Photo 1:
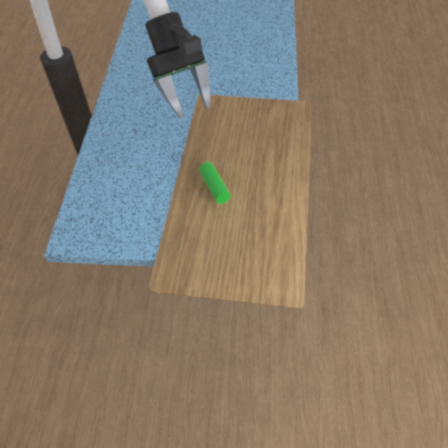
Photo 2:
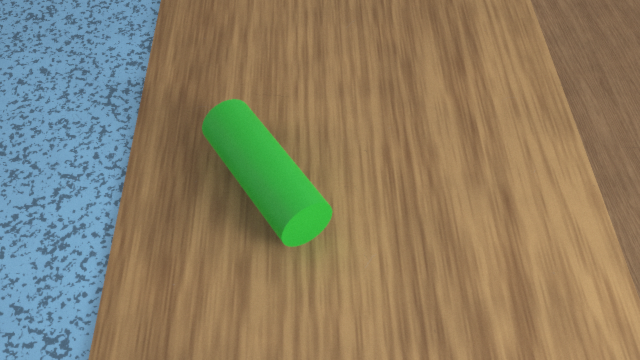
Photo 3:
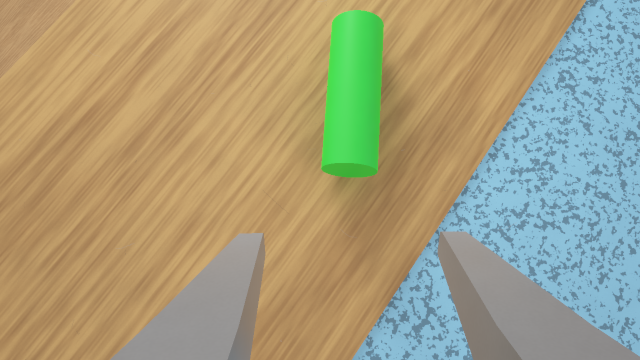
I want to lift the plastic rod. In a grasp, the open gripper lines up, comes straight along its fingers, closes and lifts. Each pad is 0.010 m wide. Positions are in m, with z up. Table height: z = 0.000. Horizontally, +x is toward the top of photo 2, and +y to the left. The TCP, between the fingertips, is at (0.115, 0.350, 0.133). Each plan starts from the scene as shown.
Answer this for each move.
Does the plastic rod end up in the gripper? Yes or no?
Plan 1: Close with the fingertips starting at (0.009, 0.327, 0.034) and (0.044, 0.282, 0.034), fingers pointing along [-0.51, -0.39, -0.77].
No
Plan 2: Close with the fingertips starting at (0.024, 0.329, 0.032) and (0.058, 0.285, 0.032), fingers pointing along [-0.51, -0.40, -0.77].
No
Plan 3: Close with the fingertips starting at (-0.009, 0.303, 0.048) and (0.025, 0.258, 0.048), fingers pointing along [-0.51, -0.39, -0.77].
No
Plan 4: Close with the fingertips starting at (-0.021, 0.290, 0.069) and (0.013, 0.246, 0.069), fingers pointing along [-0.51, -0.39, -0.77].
No
